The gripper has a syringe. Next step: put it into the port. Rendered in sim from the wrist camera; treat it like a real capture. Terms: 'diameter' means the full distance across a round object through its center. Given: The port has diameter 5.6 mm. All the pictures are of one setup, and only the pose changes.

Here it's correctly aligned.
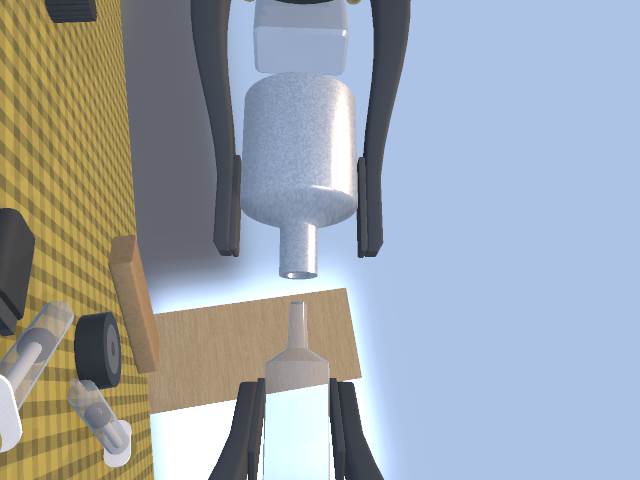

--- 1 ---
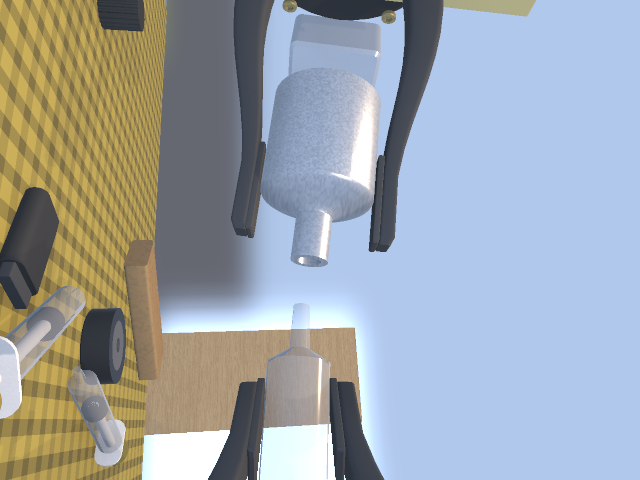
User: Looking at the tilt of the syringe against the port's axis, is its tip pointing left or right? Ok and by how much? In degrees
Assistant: 4° left

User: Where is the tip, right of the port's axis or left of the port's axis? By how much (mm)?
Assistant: 1 mm left

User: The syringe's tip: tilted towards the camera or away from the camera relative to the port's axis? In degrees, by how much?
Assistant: 5° away

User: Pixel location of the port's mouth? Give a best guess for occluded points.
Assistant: x=309, y=261

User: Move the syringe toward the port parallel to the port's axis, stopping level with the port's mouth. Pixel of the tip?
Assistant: x=306, y=263

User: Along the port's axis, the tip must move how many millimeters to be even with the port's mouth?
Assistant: 10 mm

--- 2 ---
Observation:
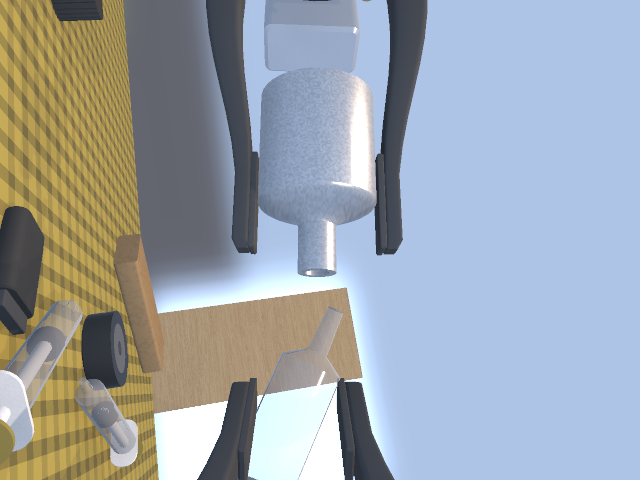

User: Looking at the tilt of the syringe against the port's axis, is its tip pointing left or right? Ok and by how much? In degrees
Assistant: 24° right

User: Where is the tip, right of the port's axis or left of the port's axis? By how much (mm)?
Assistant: 4 mm right

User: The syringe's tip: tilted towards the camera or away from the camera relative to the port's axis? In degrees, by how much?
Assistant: 2° towards

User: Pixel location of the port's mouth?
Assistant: x=317, y=272

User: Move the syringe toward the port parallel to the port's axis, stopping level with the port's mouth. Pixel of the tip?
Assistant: x=335, y=273

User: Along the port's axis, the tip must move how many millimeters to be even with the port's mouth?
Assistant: 8 mm

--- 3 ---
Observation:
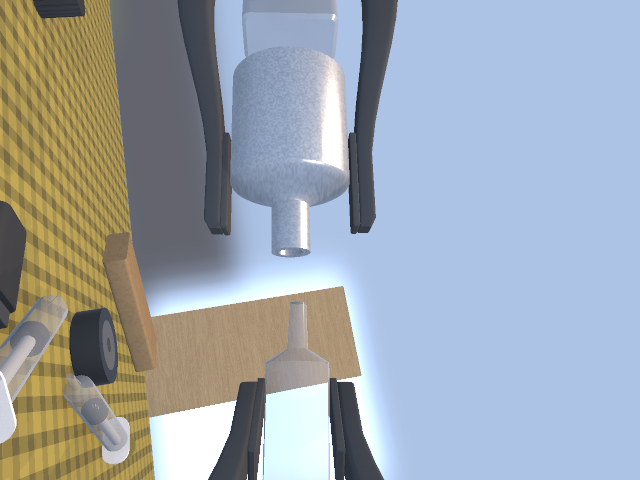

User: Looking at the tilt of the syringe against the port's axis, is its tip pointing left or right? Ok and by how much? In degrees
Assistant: 1° right

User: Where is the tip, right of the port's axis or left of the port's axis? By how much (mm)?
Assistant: 1 mm right

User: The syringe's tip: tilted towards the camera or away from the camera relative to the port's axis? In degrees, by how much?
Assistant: 0°

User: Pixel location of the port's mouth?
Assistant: x=291, y=252

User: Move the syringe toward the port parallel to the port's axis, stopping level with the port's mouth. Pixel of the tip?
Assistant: x=297, y=255

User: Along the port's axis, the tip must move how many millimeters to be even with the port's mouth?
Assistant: 11 mm

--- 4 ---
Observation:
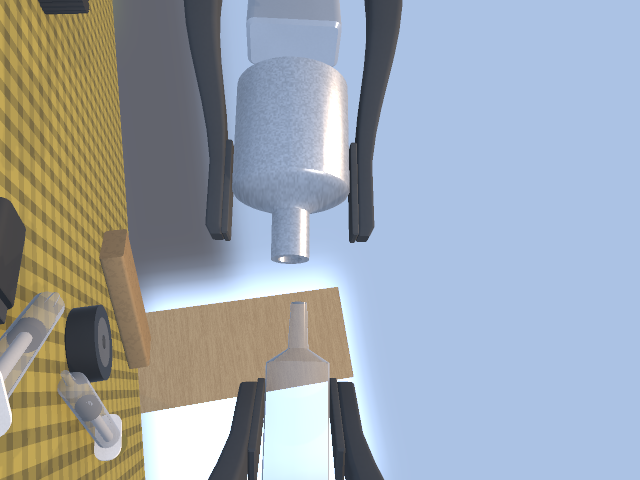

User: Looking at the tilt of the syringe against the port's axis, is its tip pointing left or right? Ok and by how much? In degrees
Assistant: 1° right

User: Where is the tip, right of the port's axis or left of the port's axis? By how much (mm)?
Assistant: 2 mm right

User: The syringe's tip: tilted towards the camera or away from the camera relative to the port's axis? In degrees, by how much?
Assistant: 0°

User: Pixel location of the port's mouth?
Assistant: x=290, y=259

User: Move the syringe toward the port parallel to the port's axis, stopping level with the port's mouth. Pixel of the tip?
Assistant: x=299, y=259

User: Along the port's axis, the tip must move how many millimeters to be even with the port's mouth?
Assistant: 10 mm

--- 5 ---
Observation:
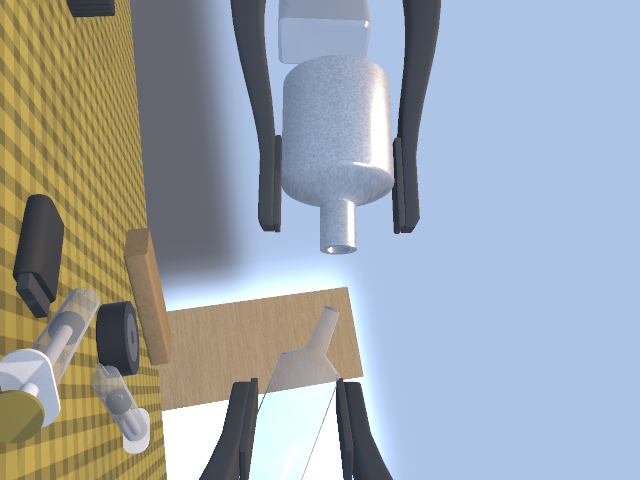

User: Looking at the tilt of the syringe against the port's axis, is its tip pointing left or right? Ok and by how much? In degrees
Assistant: 21° right

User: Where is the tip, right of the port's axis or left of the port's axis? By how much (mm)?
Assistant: 2 mm left

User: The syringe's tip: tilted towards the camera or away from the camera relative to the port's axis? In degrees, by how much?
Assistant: 3° away

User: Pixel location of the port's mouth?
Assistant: x=338, y=249

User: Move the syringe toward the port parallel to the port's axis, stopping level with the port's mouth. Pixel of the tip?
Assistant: x=331, y=246

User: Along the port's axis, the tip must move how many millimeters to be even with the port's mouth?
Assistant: 15 mm

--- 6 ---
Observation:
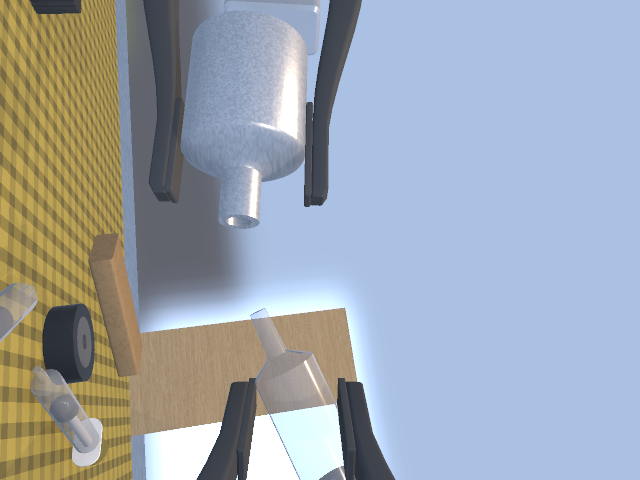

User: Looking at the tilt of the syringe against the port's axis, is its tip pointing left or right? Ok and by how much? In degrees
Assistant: 28° left

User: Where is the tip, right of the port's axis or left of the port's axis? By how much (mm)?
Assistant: 5 mm right

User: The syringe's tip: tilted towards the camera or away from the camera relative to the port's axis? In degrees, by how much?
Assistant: 14° towards

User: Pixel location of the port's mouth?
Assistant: x=238, y=221

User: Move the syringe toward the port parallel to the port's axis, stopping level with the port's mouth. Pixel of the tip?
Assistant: x=261, y=231

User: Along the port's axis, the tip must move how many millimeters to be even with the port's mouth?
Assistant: 19 mm

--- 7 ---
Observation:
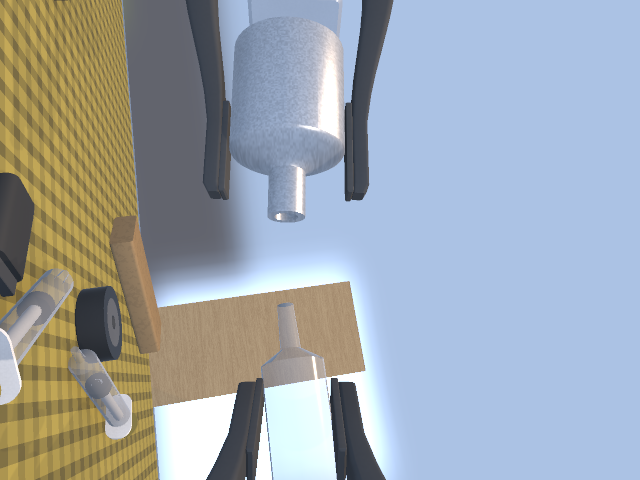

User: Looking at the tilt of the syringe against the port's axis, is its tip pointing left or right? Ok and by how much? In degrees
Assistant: 8° left

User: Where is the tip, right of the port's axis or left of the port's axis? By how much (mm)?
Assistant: 0 mm

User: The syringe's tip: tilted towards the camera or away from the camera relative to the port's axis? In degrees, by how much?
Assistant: 6° away

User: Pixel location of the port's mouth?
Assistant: x=286, y=216

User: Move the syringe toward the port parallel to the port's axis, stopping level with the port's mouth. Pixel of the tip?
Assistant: x=286, y=220

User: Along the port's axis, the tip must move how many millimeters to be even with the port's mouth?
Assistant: 20 mm
